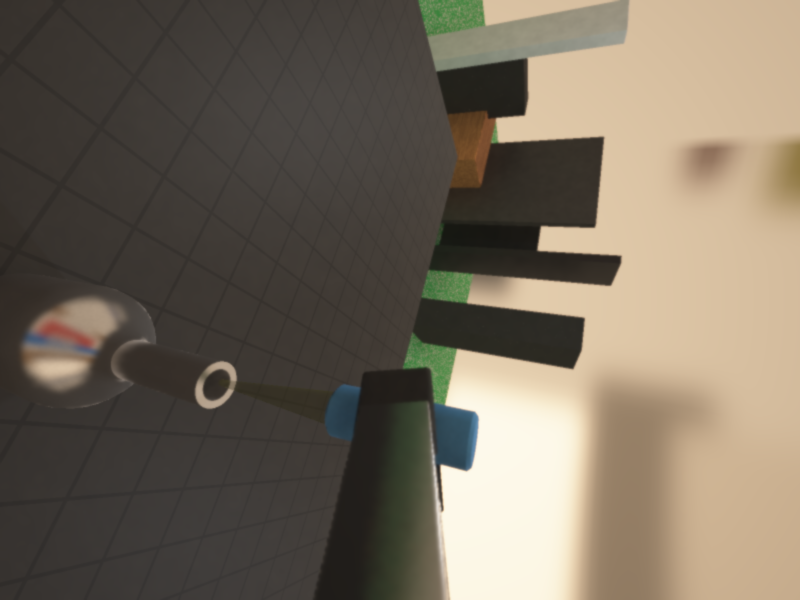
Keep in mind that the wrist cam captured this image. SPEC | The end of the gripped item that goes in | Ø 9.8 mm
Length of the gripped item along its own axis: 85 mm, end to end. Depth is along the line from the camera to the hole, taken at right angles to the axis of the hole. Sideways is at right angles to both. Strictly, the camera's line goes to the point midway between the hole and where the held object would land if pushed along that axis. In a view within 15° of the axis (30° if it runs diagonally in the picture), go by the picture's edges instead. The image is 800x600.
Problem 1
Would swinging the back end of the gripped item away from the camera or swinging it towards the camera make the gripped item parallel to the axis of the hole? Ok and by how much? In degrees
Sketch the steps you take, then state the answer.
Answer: If it were straight, the gripped item would be seen about 43° from end-on
It's seen about 47° from end-on
Its back end leans 47 - 43 = 4° away from the camera, so its leading end points towards the camera
=> Towards, 4 degrees
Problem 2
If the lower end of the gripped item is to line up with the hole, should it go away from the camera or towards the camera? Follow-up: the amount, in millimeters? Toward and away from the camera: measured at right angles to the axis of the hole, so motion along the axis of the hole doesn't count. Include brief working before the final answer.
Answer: Leading end at (221, 382), hole at (217, 384)
Gap along the axis ≈ 0.2 mm
Pushed straight in, it lands at (220, 382)
Its miss has a component of 2.1 px away from the camera
Scale that way ≈ 2.34 px/mm
Offset = 2.1 / 2.34 = 0.9 mm
=> Towards, 0.9 mm
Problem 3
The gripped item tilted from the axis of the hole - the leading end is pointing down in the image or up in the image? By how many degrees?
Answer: Down, 2 degrees
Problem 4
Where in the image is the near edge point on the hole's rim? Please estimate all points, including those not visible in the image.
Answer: (204, 381)
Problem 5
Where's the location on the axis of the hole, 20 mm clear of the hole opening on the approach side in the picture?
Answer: (262, 398)
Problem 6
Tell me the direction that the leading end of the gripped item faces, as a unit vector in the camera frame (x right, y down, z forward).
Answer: [-0.94, -0.10, 0.33]
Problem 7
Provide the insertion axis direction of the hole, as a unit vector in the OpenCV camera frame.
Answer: [-0.91, -0.12, 0.40]
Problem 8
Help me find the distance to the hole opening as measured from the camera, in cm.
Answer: 13.6 cm
